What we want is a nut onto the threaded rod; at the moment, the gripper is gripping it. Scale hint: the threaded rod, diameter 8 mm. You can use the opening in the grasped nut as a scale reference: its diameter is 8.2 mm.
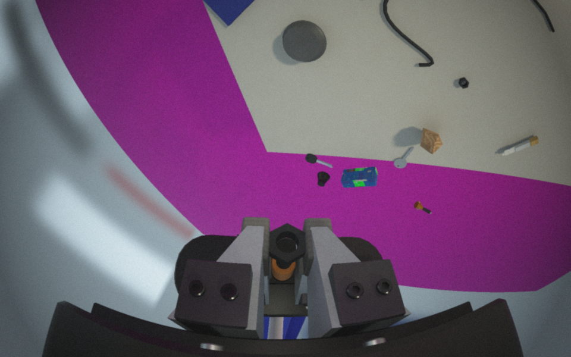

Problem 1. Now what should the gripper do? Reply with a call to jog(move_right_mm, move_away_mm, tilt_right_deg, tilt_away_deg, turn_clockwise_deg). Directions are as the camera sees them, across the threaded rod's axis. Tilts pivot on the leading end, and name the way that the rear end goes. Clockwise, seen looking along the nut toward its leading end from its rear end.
jog(0.0, 0.8, 0, 0, 0)

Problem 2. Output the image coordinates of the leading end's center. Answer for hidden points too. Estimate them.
(286, 247)

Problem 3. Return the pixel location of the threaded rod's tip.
(286, 247)

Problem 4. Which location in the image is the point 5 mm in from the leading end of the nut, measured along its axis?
(287, 243)

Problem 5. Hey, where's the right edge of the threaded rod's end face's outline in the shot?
(296, 249)

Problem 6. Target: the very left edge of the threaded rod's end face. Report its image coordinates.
(276, 245)

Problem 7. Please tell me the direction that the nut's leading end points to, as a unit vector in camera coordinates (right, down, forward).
[-0.05, 0.58, 0.82]

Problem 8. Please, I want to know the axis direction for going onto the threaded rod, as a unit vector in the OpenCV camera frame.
[-0.05, 0.58, 0.82]

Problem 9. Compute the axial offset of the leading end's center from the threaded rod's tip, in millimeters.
2.6 mm

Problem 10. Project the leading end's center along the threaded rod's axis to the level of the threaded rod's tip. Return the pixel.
(286, 249)
